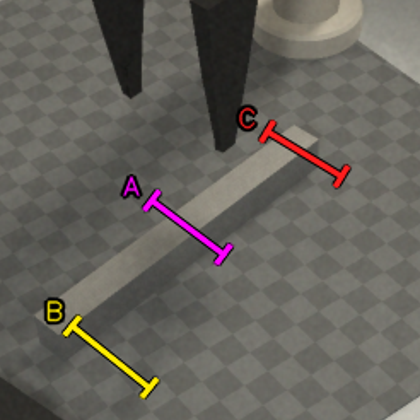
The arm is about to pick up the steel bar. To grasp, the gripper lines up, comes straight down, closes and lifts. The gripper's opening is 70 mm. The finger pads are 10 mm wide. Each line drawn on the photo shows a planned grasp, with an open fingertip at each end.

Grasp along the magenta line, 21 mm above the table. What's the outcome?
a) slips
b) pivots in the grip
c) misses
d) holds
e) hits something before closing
d
